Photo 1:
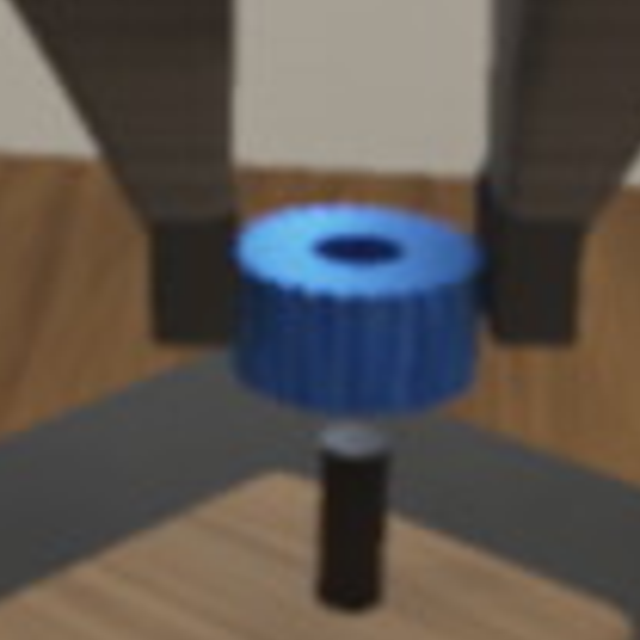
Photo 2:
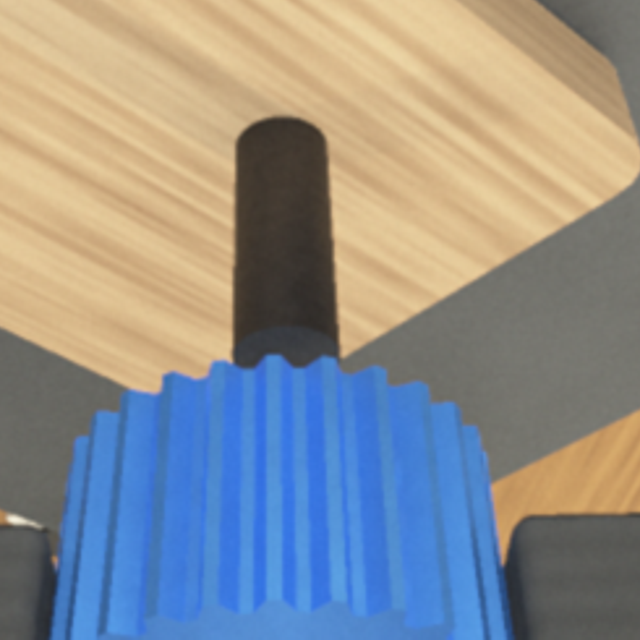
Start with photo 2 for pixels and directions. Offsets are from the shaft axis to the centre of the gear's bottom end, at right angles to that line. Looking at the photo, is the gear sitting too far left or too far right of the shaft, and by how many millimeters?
Too far left, 0.7 mm
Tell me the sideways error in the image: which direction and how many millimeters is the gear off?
Left, 0.7 mm
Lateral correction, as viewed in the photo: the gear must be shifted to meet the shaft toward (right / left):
Right
